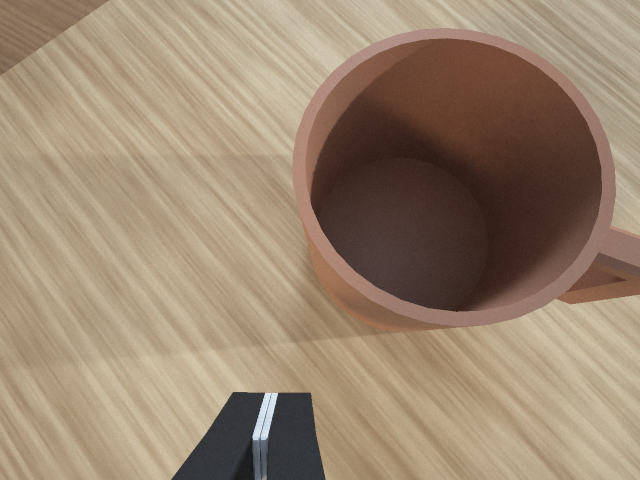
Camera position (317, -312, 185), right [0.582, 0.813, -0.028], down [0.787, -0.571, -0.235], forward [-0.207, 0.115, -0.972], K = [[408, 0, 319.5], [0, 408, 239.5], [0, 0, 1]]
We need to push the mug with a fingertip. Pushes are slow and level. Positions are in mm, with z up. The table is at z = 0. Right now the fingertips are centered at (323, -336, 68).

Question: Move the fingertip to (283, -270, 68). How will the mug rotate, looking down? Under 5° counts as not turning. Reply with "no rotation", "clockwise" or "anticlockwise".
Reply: clockwise

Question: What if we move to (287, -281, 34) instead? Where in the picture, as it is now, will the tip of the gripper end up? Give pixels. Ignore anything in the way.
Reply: (349, 226)
